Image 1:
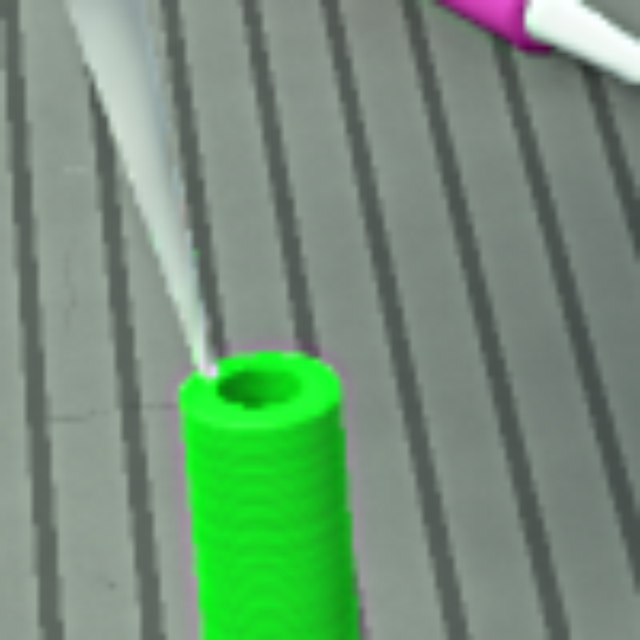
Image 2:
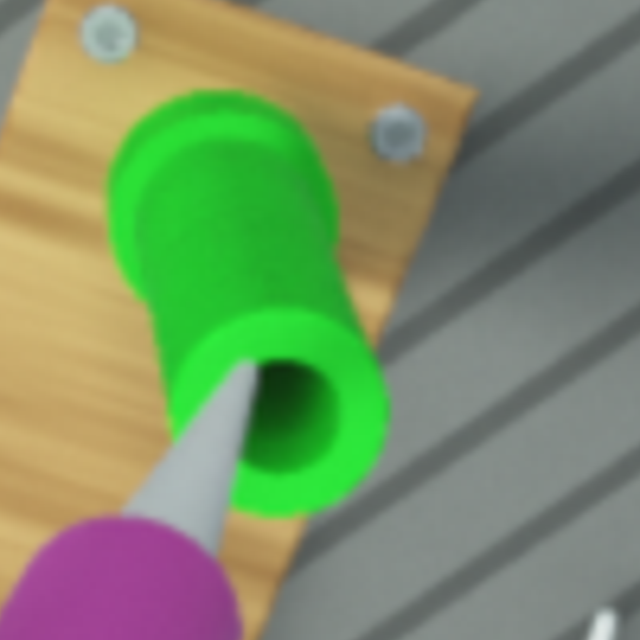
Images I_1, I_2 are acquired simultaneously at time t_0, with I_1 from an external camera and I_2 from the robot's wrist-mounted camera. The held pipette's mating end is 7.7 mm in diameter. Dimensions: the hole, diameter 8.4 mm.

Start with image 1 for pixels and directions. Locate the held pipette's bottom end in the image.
(209, 374)
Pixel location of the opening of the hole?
(260, 387)
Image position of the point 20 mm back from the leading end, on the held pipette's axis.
(160, 197)
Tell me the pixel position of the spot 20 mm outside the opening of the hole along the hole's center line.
(243, 192)
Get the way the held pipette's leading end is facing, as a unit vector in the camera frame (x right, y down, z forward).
[0.11, 0.75, 0.65]
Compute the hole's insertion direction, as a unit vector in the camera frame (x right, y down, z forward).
[-0.01, 0.86, 0.52]
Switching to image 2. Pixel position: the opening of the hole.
(280, 417)
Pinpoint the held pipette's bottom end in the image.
(245, 372)
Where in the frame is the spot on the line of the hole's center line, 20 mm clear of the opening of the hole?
(309, 516)
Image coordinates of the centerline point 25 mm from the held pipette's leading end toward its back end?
(194, 480)
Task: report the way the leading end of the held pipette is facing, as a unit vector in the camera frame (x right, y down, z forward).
[0.15, -0.46, 0.88]
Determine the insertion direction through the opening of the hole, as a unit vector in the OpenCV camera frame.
[-0.05, -0.49, 0.87]
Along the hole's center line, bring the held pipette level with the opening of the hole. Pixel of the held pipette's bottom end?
(243, 364)
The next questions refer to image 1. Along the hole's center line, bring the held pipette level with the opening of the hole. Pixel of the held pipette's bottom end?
(210, 391)
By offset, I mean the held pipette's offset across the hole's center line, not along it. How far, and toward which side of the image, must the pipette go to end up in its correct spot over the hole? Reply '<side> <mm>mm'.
right 4.5mm
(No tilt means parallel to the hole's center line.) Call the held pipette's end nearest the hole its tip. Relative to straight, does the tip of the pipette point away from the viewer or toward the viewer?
away
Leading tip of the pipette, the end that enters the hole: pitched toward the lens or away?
Away
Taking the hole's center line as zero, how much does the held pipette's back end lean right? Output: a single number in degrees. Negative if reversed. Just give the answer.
-8
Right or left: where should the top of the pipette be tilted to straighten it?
right
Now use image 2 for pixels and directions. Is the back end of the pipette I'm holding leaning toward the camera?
Yes.
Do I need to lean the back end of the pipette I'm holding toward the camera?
No.
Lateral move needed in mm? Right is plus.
1.5 mm
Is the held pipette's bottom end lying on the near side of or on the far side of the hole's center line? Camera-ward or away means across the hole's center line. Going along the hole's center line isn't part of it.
near side
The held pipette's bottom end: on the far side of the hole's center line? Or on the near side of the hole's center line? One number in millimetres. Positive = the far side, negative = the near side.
-4.3
